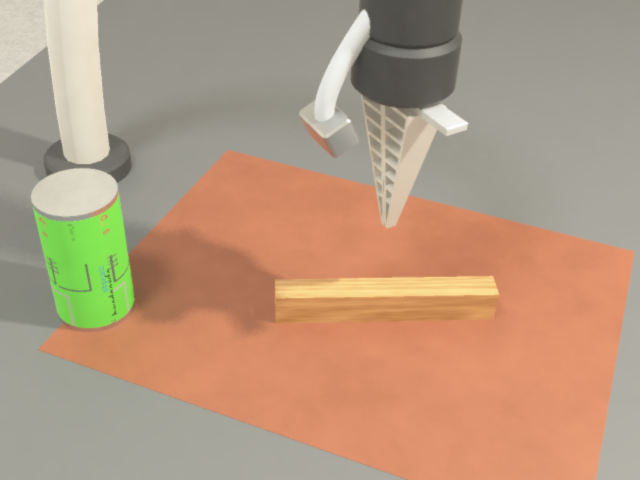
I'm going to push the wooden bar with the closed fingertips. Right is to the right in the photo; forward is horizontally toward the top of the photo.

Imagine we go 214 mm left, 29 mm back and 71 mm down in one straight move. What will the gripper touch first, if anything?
The can
